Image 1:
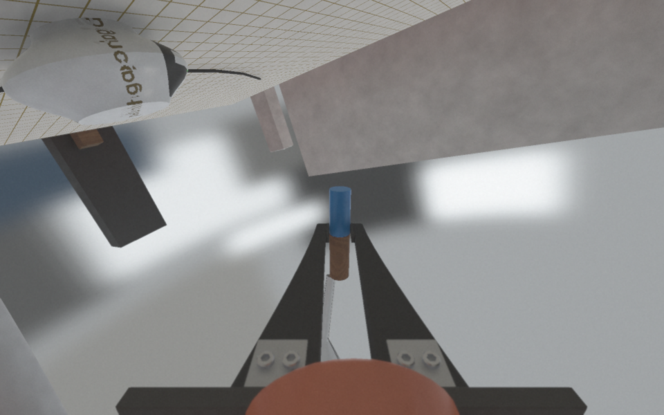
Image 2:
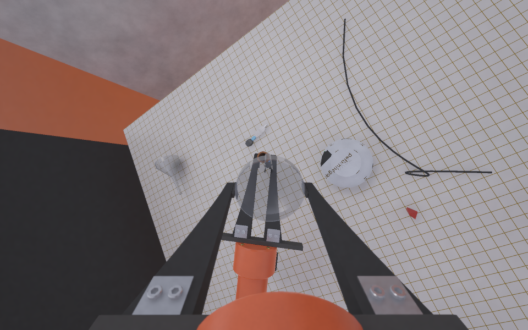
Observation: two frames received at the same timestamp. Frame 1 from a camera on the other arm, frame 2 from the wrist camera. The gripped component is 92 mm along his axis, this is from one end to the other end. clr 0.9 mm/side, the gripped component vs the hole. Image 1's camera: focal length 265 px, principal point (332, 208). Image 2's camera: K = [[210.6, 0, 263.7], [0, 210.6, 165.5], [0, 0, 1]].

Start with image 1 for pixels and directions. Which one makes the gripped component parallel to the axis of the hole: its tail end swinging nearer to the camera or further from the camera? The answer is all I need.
Further
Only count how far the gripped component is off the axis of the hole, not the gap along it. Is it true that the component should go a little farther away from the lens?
No
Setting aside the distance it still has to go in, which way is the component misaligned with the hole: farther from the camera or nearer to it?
Farther
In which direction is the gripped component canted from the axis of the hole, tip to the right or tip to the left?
Right
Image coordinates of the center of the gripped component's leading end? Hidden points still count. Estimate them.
(331, 275)
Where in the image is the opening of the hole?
(339, 275)
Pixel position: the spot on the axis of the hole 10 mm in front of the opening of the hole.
(339, 286)
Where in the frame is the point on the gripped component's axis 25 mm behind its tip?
(327, 309)
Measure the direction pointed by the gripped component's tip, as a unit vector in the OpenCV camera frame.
[0.12, -0.99, 0.01]
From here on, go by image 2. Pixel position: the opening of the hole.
(262, 157)
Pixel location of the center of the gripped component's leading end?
(267, 155)
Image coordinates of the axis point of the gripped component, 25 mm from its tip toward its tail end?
(268, 163)
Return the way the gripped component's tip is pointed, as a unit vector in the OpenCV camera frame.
[0.00, -0.37, 0.93]
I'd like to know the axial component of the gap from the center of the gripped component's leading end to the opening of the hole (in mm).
1
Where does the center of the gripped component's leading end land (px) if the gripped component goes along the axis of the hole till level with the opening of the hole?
(267, 155)
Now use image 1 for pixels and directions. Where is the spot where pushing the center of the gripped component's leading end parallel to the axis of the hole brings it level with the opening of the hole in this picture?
(330, 273)
